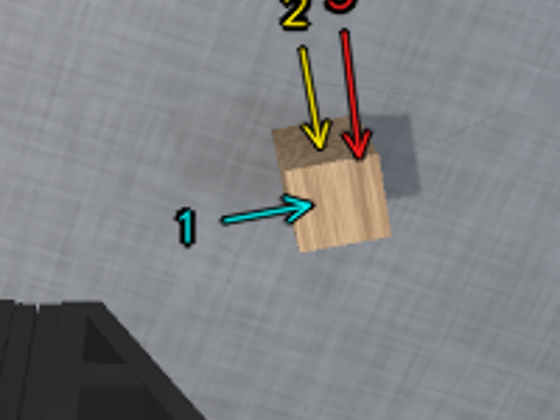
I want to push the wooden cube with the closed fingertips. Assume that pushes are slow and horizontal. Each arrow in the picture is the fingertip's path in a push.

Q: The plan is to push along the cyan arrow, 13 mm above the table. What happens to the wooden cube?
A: It slides, and turns counterclockwise by about 35° (seen from above).

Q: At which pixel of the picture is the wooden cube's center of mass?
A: (329, 181)
